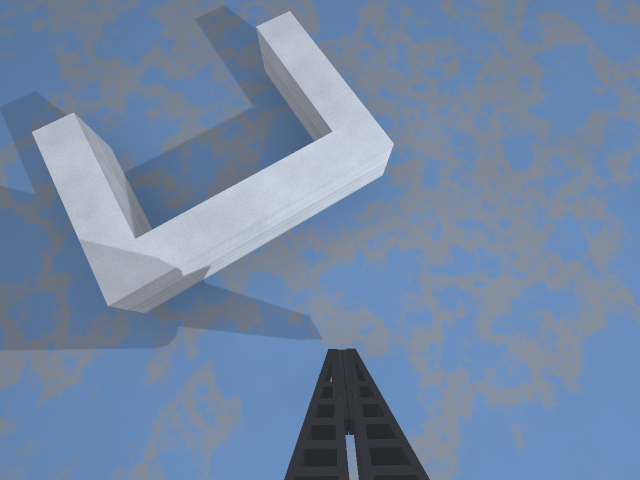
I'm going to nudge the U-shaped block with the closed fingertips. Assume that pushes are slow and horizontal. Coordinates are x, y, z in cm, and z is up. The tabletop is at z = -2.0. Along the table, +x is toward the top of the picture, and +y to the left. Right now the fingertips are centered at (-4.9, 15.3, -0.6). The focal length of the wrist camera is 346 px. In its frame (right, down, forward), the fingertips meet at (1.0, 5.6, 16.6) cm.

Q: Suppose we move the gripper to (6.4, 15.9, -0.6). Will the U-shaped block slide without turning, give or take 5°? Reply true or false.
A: false

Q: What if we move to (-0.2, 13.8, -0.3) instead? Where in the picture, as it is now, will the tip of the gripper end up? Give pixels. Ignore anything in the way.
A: (370, 259)

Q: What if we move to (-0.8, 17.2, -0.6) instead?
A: (304, 272)
